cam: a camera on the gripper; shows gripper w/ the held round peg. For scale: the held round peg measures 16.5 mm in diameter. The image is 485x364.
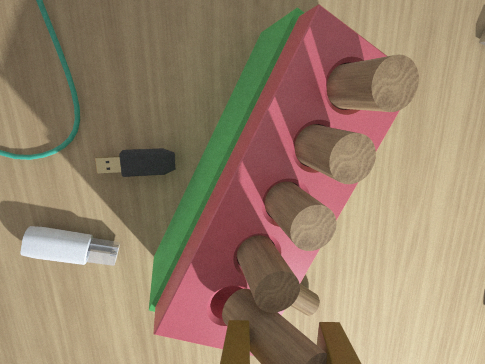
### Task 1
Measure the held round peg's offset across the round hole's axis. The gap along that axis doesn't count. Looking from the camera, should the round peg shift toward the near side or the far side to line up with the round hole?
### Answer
Far side
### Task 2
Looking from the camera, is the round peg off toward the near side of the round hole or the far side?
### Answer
Near side
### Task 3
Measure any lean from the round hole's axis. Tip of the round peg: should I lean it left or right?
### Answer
Right.
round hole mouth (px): [230, 305]
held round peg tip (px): [239, 307]
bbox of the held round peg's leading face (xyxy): [222, 288, 255, 326]
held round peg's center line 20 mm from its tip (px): [271, 338]
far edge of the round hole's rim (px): [235, 321]
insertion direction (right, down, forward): [-0.23, -0.28, 0.93]
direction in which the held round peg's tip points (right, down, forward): [-0.58, -0.21, 0.79]
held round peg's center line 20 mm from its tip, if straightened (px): [252, 346]
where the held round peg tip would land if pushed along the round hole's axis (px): [236, 297]
